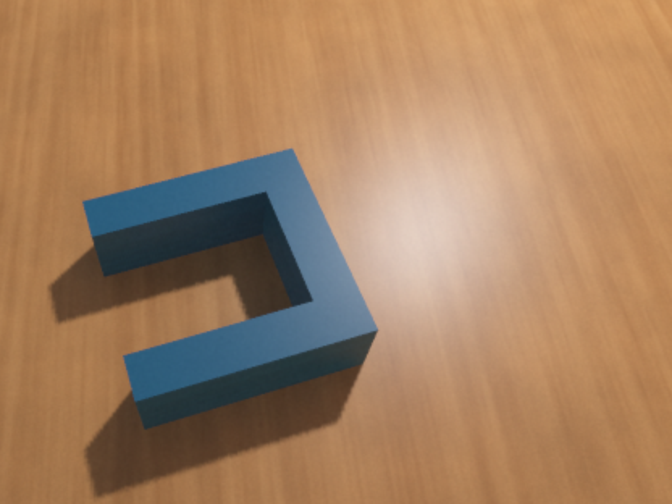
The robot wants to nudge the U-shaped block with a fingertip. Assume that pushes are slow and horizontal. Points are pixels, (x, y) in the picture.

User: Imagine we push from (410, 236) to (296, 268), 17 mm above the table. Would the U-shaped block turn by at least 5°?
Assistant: No
